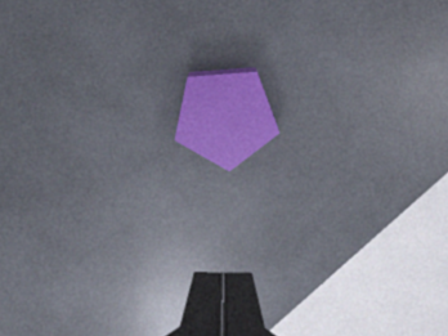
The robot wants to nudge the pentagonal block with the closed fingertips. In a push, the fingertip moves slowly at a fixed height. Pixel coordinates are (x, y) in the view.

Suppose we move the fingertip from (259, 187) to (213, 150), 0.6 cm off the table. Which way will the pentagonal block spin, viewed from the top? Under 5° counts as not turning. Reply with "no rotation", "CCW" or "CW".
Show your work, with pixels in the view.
In the view, it goes mostly left.
The center of mass is at (225, 116).
The push's line passes below the center of mass.
Pushing left, below the center of mass, turns it clockwise.
Answer: CW
